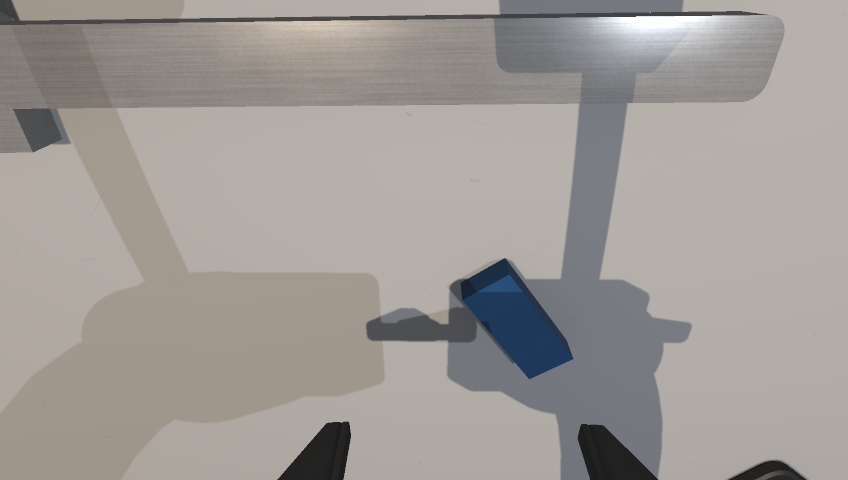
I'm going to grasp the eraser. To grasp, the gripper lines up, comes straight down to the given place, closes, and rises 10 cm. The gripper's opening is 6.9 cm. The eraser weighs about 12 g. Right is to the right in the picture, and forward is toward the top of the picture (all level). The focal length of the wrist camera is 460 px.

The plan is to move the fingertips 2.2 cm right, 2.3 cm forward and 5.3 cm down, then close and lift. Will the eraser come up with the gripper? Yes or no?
No

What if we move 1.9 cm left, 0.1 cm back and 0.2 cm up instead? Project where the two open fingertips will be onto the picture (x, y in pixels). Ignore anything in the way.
(288, 434) and (517, 437)

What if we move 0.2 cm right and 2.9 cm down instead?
(369, 357) and (562, 359)

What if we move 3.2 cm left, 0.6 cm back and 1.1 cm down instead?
(262, 410) and (469, 412)

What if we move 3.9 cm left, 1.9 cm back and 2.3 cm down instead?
(259, 407) and (446, 408)

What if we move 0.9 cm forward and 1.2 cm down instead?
(354, 378) and (573, 380)

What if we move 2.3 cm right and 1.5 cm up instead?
(426, 475) and (678, 477)

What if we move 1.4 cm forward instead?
(346, 395) and (587, 397)
